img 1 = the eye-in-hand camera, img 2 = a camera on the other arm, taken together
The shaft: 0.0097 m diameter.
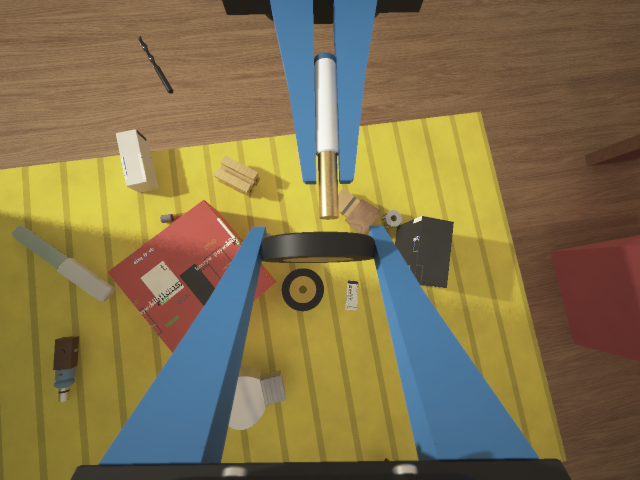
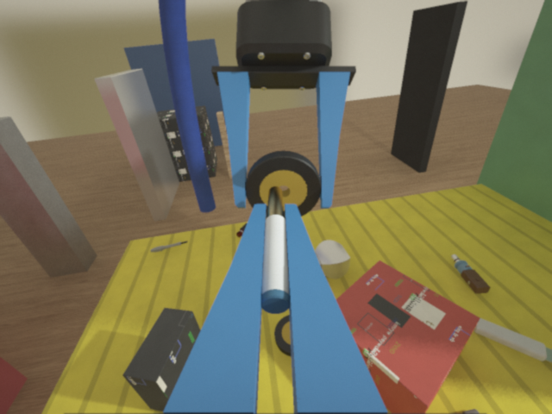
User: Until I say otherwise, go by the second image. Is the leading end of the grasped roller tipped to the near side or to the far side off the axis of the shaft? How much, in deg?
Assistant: 0.0°
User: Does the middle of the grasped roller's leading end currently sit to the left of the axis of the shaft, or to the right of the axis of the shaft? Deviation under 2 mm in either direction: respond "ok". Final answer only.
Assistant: right
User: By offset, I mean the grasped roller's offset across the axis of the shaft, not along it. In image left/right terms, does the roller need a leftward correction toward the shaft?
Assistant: Yes
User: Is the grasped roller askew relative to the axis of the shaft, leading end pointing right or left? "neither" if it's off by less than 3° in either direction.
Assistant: neither
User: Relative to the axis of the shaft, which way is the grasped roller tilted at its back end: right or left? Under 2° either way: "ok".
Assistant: ok
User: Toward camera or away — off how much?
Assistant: 6.0 mm away from the camera.
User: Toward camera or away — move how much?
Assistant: 6.0 mm toward the camera.
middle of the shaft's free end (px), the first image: (329, 217)
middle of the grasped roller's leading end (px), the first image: (317, 240)
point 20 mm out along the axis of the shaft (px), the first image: (330, 258)
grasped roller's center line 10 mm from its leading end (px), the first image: (318, 259)
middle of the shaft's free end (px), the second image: (275, 192)
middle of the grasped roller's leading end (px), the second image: (283, 191)
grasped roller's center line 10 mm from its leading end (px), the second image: (282, 184)
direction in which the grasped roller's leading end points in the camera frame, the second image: [0.00, 0.55, -0.83]
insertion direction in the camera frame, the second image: [0.00, 0.55, -0.83]
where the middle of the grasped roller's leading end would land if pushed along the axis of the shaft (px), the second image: (283, 199)
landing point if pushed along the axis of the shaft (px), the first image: (317, 220)
